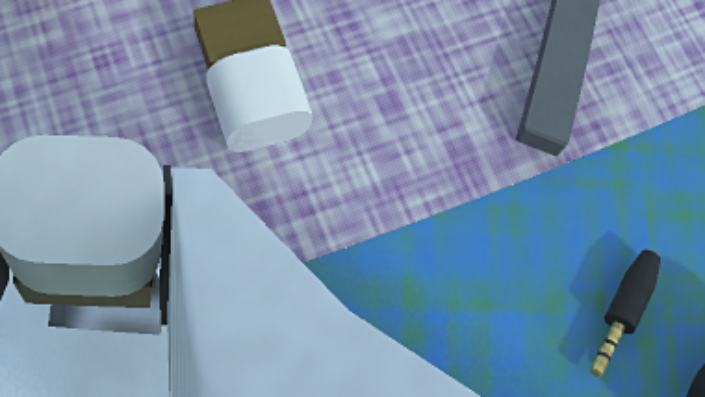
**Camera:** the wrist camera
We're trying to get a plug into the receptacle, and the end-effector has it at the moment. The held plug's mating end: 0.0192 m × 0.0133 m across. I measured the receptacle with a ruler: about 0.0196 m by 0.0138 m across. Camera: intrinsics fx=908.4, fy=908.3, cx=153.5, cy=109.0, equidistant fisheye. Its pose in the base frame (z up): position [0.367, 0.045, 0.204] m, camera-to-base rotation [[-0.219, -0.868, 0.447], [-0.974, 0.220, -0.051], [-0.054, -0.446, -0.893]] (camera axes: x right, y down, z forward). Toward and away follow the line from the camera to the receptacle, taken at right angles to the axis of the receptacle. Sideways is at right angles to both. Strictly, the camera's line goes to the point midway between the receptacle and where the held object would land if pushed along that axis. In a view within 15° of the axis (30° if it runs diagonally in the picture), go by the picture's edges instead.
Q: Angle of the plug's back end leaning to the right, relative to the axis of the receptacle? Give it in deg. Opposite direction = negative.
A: 3

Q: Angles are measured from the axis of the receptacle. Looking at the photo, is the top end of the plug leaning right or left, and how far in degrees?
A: Right, 3°

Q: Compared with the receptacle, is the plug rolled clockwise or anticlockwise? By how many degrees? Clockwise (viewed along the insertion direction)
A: 3° anticlockwise

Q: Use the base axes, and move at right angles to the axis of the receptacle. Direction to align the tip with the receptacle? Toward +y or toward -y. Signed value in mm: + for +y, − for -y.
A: -1

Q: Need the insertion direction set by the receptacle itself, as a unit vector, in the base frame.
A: [0.00, 0.00, -1.00]

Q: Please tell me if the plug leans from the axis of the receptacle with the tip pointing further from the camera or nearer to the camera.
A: further

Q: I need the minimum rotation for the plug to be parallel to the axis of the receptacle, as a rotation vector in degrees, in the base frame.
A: [-3, 4, 0]

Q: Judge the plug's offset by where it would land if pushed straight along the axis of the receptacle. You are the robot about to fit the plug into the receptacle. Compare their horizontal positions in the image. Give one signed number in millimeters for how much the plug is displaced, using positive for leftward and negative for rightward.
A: +1 mm

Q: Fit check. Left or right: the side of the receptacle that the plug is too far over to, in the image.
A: Left

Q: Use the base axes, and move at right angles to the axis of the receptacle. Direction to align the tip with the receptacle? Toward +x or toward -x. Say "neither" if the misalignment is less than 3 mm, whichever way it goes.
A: neither

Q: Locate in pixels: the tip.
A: [89, 264]

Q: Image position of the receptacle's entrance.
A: [107, 292]

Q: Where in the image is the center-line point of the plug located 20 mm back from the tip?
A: [82, 230]

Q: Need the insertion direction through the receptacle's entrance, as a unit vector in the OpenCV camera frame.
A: [0.05, 0.45, 0.89]

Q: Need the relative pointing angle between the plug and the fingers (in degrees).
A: 34

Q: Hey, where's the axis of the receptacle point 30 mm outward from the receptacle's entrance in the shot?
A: [86, 239]

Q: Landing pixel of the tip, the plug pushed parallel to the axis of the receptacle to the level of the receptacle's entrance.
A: [102, 294]

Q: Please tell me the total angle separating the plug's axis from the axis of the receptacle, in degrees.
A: 5
